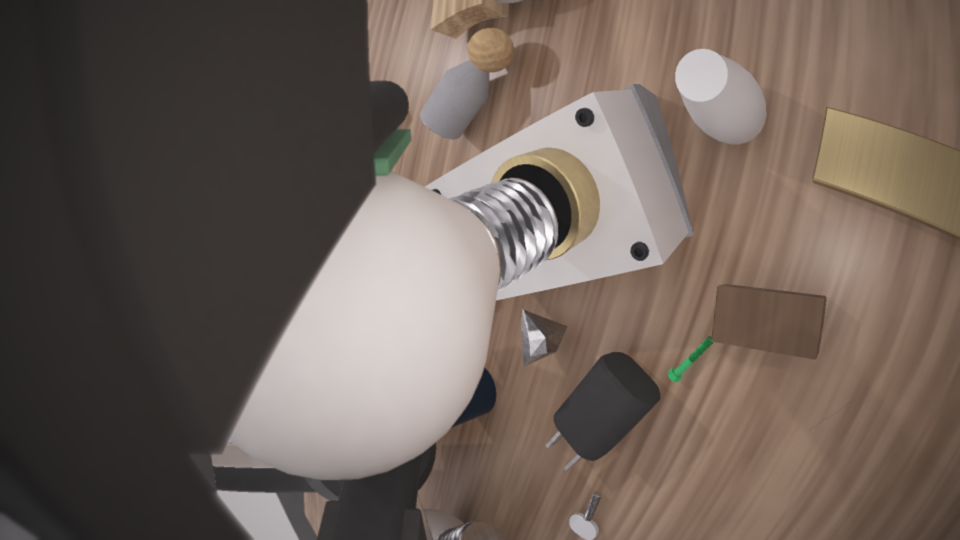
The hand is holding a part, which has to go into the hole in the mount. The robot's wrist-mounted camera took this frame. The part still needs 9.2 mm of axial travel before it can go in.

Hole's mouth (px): (531, 209)
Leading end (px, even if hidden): (520, 221)
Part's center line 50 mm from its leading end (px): (373, 297)
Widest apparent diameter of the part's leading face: 85 px
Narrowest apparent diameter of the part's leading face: 65 px
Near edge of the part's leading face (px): (551, 206)
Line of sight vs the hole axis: 38.3°
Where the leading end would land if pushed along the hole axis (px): (538, 212)

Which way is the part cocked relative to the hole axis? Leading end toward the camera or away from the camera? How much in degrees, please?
0.0°

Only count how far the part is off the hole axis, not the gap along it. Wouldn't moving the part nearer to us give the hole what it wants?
No

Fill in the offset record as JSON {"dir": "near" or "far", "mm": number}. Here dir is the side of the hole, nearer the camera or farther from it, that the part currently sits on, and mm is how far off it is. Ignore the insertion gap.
{"dir": "near", "mm": 1.9}

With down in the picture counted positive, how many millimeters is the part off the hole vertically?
1.9 mm

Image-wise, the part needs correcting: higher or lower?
Higher
